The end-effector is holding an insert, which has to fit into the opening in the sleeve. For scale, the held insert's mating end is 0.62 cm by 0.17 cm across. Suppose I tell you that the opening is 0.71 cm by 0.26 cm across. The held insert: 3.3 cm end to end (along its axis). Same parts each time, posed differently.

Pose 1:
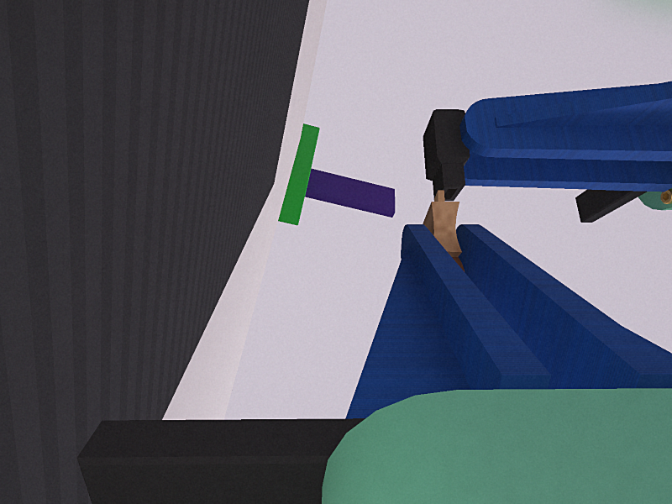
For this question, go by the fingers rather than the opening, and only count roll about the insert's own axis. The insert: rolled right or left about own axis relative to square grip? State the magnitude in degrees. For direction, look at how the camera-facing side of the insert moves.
4.8° left
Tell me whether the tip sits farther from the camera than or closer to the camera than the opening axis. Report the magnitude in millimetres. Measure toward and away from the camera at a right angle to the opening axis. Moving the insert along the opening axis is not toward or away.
1 mm closer
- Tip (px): (439, 194)
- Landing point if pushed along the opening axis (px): (439, 193)
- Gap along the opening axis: 0 mm

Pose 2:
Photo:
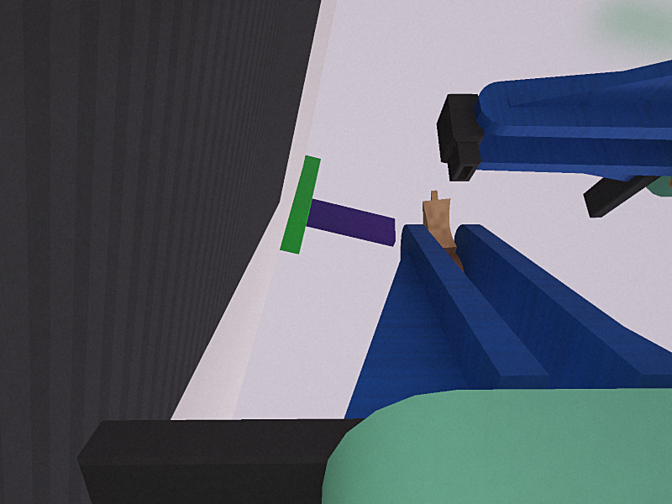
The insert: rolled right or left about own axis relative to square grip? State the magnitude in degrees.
12.7° left
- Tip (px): (433, 195)
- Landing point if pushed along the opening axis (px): (431, 173)
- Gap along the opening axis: 7 mm

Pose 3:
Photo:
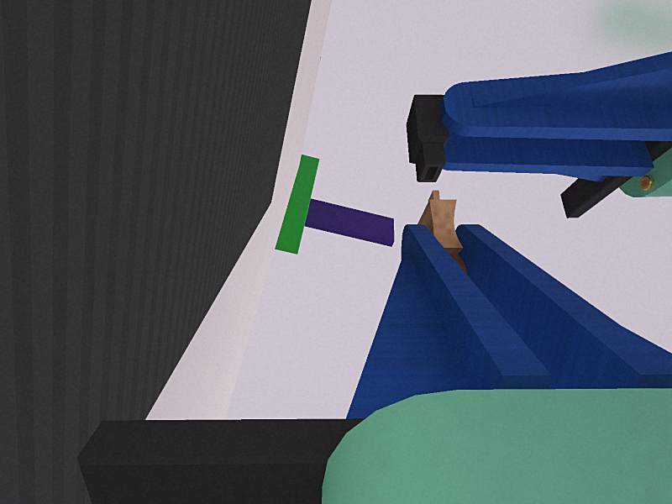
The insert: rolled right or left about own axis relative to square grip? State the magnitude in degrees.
0.0°
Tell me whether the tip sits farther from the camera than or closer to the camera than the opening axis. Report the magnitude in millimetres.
0 mm
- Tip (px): (433, 195)
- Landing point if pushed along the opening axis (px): (430, 173)
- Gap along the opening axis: 7 mm

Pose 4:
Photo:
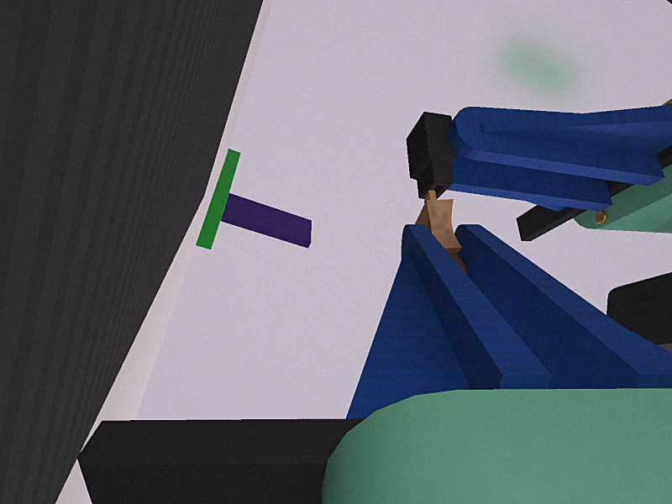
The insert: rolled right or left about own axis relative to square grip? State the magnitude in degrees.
0.0°
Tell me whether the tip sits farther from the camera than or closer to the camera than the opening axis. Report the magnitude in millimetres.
4 mm closer
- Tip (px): (429, 195)
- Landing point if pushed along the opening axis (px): (428, 187)
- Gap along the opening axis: 3 mm

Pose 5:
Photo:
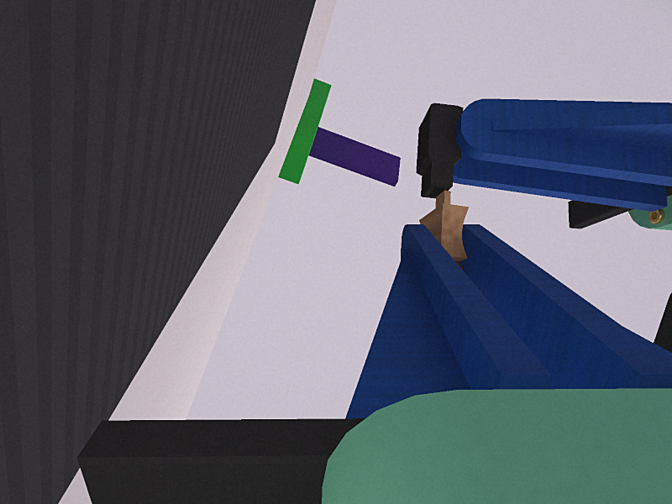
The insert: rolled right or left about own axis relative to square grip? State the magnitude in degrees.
8.0° right
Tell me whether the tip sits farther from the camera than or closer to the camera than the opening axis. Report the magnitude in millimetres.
1 mm farther
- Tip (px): (443, 194)
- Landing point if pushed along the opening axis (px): (443, 193)
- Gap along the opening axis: 0 mm

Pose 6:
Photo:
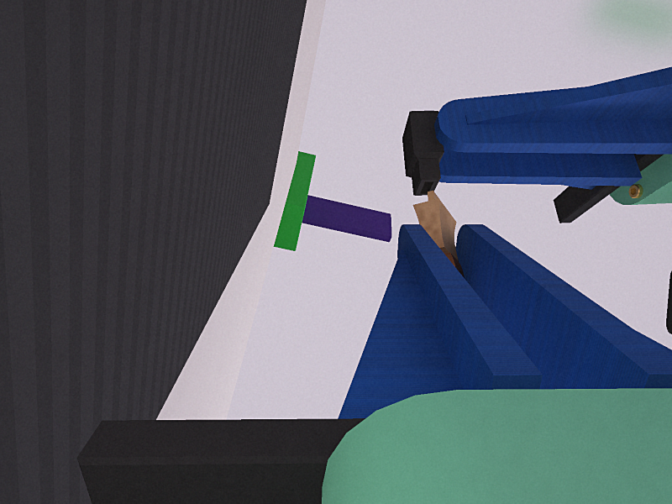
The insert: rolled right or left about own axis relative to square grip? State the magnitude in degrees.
31.2° left
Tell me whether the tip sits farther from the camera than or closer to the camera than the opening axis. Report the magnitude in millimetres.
5 mm closer
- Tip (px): (433, 195)
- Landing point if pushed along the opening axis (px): (431, 179)
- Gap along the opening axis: 5 mm

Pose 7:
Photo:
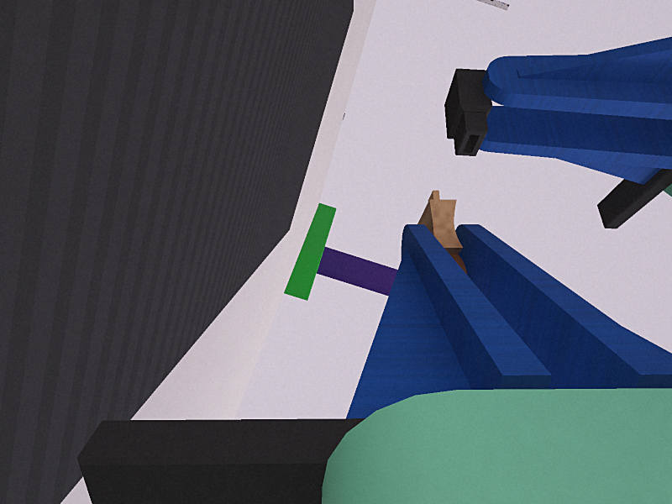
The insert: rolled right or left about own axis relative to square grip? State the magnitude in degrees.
0.0°
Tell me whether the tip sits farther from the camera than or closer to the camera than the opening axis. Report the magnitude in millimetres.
5 mm farther
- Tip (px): (433, 195)
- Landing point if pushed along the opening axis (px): (431, 161)
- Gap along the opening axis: 12 mm

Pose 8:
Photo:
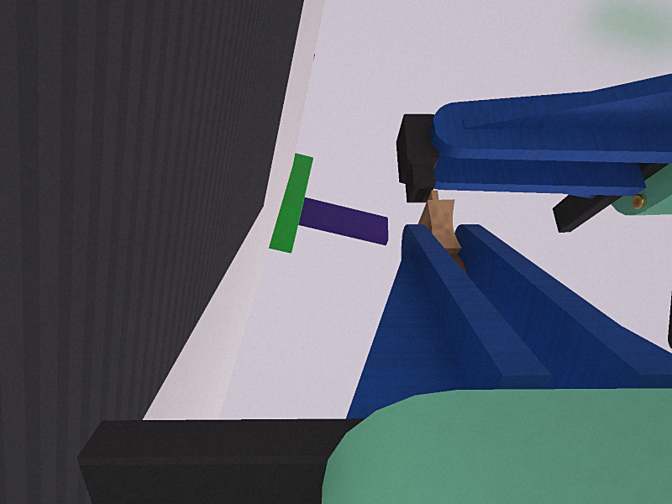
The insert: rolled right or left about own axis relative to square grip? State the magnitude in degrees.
2.4° left
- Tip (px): (432, 195)
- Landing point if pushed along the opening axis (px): (432, 194)
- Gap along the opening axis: 0 mm
